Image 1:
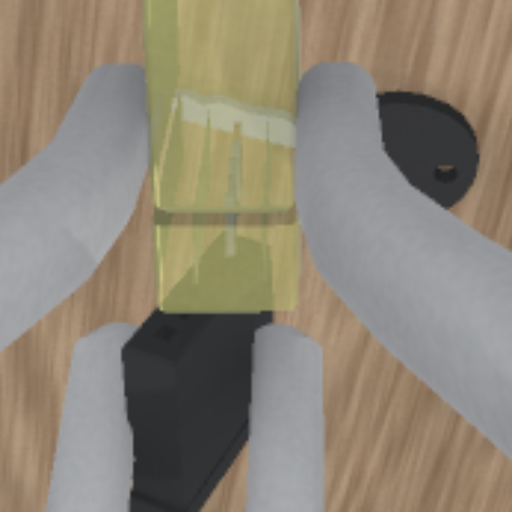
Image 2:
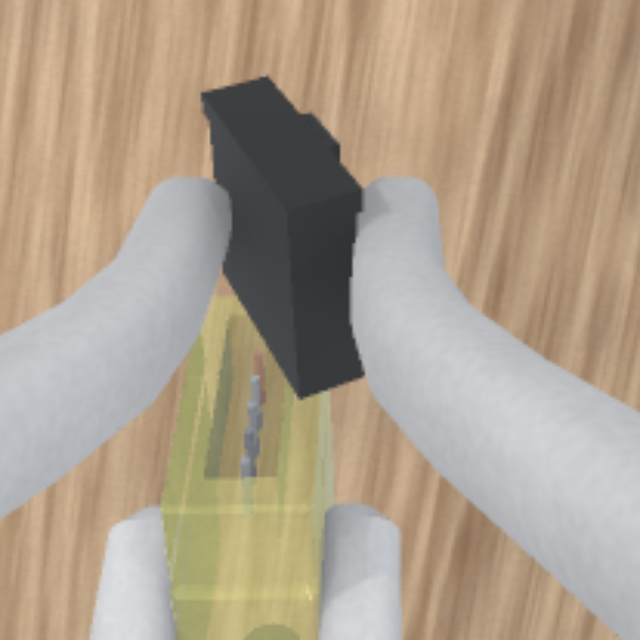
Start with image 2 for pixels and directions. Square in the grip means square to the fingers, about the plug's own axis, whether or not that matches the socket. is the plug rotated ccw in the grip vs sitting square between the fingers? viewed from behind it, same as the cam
yes

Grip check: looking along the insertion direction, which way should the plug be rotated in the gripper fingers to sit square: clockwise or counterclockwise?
Clockwise

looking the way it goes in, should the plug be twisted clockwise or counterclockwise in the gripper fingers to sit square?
clockwise

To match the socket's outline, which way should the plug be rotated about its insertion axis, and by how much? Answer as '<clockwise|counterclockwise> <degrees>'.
clockwise 26

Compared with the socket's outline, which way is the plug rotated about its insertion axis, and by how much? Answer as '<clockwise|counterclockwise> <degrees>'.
counterclockwise 26

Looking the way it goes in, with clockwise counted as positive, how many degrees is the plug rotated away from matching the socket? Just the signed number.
-26

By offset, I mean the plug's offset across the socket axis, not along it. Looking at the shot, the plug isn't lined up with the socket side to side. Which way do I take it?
Left

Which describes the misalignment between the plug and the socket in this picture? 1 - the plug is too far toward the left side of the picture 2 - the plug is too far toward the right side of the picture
2

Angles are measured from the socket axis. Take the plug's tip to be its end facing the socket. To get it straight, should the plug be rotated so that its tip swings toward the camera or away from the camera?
Away from the camera

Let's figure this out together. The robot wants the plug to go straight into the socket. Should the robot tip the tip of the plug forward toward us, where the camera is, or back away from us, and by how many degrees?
Back away from us, 4 degrees.
